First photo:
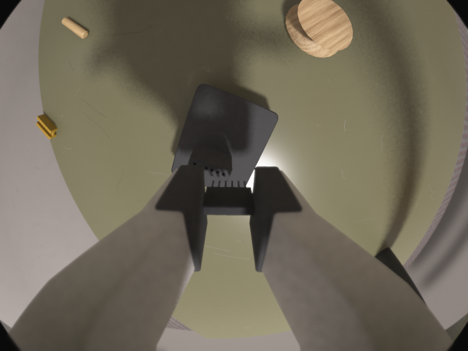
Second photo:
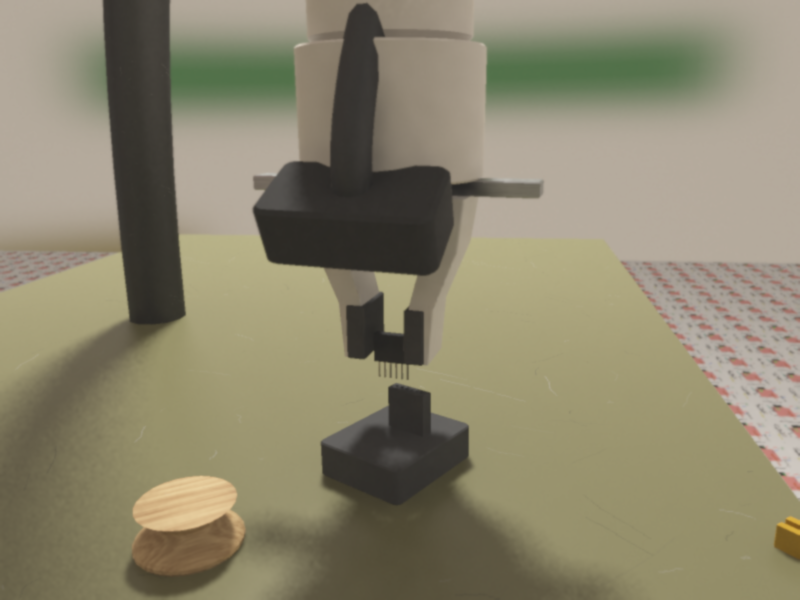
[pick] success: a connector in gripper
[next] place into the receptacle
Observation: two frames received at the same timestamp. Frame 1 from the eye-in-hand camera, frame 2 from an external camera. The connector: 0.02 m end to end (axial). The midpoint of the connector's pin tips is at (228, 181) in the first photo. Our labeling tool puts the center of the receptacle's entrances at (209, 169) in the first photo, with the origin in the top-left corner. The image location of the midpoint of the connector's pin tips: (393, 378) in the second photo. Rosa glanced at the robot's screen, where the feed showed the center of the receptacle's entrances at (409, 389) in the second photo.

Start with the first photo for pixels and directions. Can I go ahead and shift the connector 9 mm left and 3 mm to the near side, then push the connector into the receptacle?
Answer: Not yet. Turn the connector 21° clockwise, as seen from its back end. Then make that move, and guide it straight in.
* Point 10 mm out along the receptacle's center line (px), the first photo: (206, 180)
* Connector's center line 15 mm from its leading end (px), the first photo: (228, 202)
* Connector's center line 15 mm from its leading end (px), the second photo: (393, 344)
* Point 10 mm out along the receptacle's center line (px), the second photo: (408, 366)
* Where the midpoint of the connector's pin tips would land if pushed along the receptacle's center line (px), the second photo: (393, 383)
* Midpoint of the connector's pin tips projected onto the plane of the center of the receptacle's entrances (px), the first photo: (228, 178)
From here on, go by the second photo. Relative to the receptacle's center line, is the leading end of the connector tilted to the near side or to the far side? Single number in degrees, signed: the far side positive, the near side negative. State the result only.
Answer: 1
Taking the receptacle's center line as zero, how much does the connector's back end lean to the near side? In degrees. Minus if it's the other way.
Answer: 1
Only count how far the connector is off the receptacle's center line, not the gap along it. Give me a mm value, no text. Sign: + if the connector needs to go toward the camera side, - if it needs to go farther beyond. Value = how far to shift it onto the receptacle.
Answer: 7
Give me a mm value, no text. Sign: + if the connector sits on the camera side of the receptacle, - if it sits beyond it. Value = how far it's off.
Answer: -7
